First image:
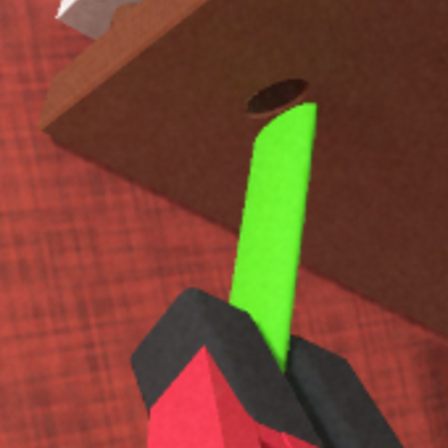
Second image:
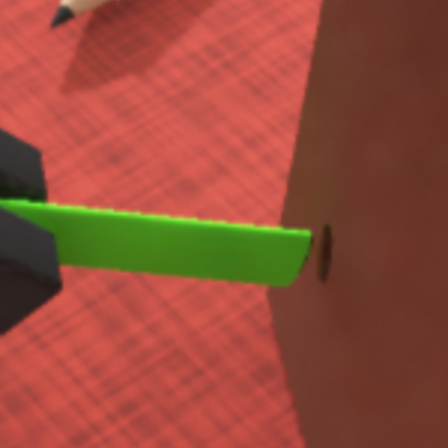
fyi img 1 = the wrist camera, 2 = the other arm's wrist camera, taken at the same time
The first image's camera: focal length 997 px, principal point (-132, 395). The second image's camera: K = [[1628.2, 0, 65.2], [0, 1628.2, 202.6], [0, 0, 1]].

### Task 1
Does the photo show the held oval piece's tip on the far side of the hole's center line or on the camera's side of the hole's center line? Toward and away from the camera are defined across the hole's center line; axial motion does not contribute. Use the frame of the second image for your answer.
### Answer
Camera's side
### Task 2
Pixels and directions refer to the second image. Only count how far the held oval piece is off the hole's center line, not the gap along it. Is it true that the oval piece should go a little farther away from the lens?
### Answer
Yes
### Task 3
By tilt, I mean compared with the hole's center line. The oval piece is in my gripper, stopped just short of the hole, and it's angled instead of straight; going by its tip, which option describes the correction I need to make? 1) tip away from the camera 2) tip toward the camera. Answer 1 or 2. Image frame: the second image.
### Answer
2
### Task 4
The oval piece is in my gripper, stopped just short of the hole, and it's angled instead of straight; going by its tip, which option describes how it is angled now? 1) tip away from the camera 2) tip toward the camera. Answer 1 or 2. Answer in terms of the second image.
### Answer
1
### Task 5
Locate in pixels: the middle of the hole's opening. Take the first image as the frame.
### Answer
(274, 99)
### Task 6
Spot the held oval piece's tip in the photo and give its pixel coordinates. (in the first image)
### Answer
(285, 123)
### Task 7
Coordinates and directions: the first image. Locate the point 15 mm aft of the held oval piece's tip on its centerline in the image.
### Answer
(268, 247)
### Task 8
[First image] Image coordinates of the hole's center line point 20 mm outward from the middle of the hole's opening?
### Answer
(228, 286)
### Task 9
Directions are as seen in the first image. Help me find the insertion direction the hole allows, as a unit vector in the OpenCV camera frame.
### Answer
[0.31, -0.92, 0.23]
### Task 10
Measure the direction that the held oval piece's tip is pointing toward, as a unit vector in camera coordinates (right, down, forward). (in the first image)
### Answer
[0.29, -0.85, 0.44]
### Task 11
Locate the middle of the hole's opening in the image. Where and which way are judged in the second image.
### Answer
(324, 255)
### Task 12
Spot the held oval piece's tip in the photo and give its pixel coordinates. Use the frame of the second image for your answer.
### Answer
(301, 260)
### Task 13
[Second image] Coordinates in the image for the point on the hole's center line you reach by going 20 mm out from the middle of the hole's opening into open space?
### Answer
(114, 274)
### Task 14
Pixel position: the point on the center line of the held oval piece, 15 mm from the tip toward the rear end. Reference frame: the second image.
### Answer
(147, 244)
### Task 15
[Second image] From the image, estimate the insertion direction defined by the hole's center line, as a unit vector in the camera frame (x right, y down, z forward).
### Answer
[0.99, -0.09, 0.10]
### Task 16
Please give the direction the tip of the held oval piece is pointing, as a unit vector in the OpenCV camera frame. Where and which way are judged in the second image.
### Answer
[0.97, 0.10, 0.22]
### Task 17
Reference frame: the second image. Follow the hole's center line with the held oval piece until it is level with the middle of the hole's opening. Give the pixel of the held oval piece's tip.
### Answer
(328, 257)
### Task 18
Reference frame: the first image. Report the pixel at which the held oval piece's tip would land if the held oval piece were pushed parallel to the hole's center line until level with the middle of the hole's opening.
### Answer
(291, 99)
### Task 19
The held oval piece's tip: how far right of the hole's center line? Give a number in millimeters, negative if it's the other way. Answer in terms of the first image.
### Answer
1.5
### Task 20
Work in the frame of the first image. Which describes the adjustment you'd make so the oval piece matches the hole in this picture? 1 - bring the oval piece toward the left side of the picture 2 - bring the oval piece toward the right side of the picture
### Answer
1
